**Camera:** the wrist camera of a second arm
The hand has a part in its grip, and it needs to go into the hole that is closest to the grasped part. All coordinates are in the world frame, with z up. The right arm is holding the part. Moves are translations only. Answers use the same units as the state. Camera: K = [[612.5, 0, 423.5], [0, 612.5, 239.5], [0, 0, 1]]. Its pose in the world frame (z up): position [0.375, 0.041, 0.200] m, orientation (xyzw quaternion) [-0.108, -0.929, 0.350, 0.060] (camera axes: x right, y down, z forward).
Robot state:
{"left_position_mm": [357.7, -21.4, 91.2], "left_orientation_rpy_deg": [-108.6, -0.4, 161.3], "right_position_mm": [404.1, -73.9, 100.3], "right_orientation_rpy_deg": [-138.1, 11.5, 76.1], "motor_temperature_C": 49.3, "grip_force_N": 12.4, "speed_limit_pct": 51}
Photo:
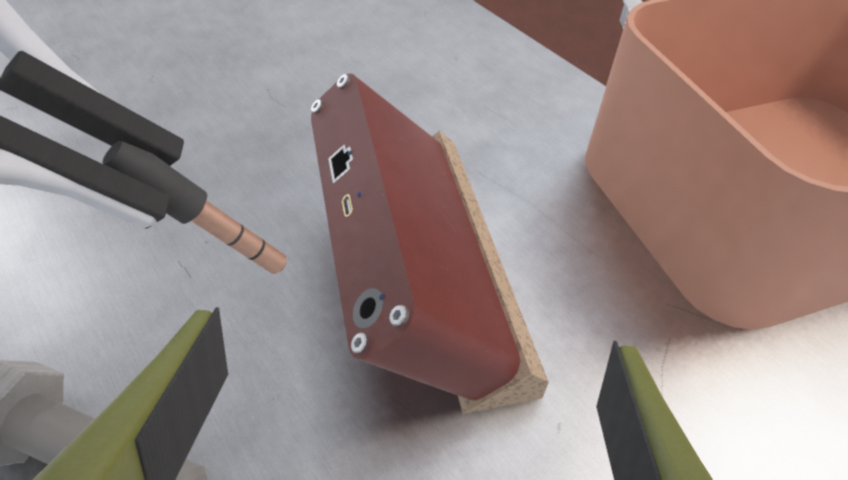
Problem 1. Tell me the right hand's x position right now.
404.1
